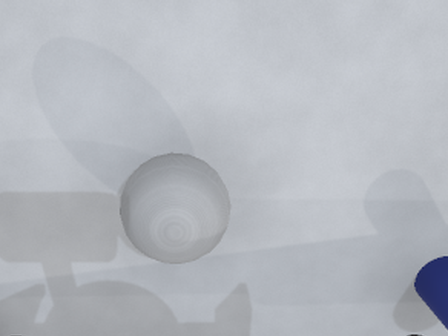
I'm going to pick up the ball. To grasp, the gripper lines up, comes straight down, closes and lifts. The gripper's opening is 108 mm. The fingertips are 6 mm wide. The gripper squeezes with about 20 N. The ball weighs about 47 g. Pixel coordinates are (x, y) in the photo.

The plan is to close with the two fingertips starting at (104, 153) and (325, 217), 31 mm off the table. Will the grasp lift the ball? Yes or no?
No
